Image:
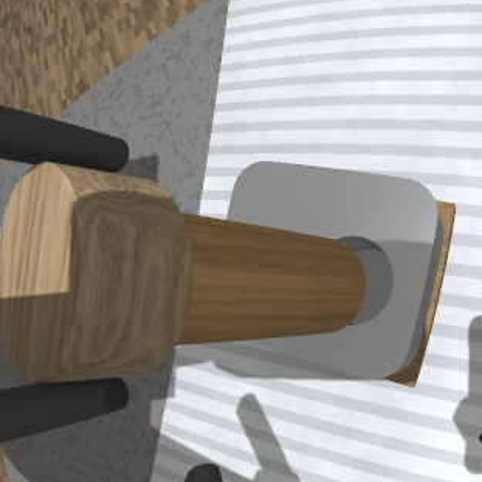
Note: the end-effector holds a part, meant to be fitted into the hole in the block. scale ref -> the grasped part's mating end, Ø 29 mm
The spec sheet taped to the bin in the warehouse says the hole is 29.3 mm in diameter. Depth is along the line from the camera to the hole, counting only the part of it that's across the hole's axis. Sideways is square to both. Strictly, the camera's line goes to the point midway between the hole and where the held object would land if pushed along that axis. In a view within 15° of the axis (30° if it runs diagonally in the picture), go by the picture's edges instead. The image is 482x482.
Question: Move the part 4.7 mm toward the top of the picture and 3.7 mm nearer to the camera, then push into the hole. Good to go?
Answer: No. Tilt the part's tail end 9° toward the top of the picture and 13° nearer to the camera, pivoting on its tip. Then make that move, and guide it straight in.
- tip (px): (324, 285)
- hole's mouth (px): (350, 280)
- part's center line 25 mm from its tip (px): (275, 283)
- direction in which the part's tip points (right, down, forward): [0.82, 0.04, 0.57]
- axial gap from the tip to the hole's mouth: 12.4 mm
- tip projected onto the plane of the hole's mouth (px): (335, 289)
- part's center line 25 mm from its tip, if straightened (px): (296, 276)
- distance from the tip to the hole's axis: 6.0 mm
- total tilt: 16°
